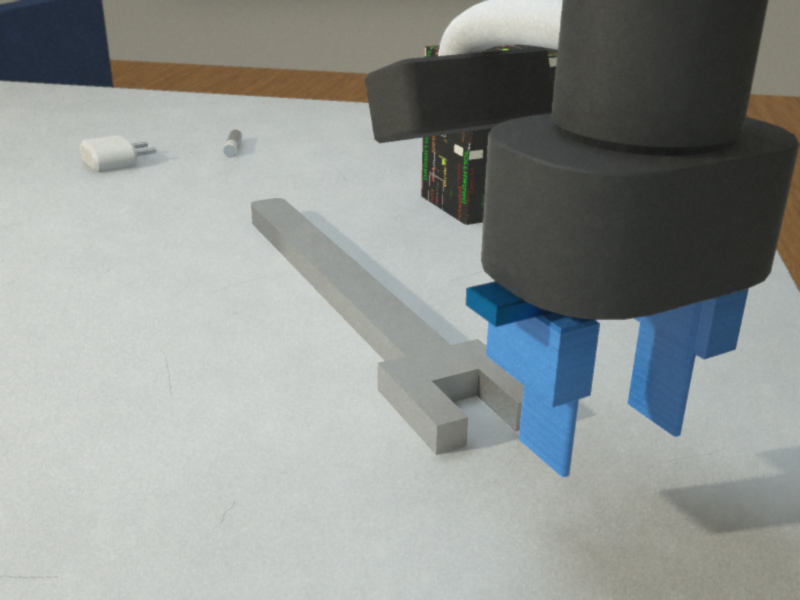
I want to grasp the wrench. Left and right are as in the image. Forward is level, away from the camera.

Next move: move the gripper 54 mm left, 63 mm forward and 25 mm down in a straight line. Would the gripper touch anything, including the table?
Yes
